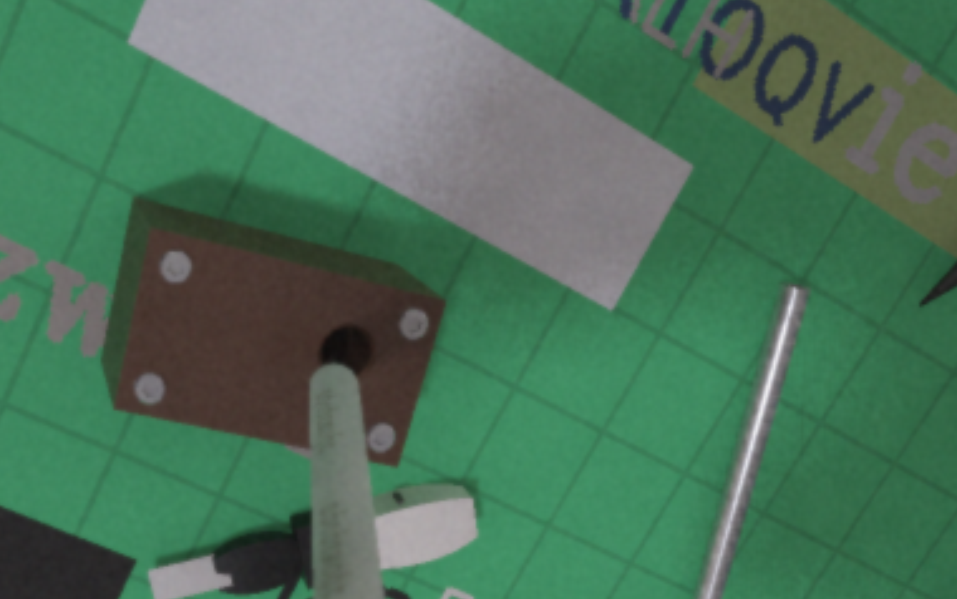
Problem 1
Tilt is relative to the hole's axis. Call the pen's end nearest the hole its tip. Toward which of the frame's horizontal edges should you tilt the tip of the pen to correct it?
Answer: Toward the bottom edge

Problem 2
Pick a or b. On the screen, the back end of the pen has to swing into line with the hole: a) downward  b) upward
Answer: b

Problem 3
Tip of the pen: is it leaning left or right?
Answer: Right.

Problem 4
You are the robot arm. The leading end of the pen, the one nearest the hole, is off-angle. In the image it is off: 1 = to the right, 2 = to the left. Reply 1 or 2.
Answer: 1

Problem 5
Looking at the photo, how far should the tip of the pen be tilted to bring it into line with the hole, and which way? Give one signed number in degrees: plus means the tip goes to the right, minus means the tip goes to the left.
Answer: -10.9°

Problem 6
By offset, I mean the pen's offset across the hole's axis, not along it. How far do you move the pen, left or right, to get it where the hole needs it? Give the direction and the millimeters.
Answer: 3.0 mm right
